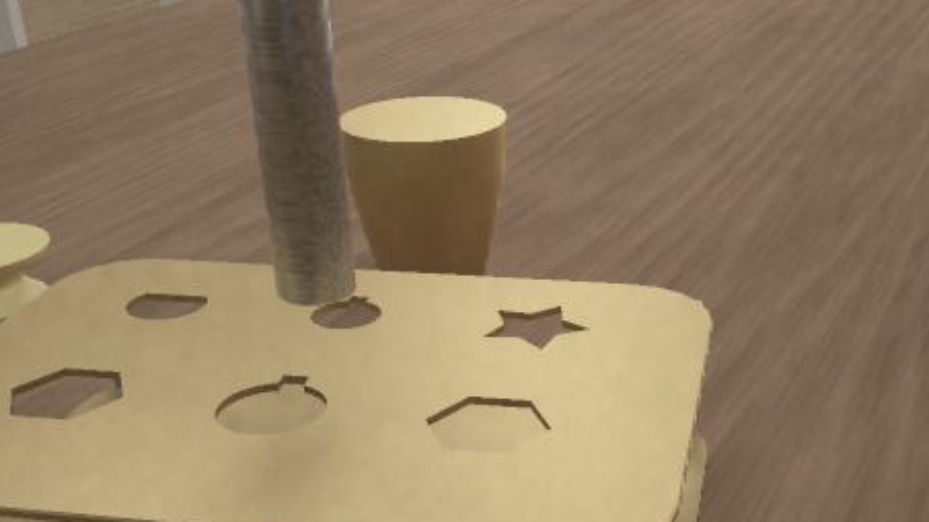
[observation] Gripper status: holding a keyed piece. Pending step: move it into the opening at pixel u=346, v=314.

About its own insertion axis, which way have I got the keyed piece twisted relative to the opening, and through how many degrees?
Clockwise, through 7 degrees.
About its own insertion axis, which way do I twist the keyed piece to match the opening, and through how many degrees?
Counterclockwise, through 7 degrees.
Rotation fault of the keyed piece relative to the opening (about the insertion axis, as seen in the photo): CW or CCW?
CW
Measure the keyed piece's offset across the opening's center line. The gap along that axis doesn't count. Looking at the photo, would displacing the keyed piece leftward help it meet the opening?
No
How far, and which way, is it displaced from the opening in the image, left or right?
5.0 mm left
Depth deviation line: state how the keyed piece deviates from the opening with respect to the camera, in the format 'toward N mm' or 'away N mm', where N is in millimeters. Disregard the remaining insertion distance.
toward 29.5 mm
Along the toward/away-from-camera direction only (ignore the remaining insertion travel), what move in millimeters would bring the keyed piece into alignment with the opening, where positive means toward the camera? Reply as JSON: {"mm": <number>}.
{"mm": -29.5}
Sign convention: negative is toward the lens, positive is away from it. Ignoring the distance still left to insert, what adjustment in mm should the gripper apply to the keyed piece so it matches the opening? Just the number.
29.5
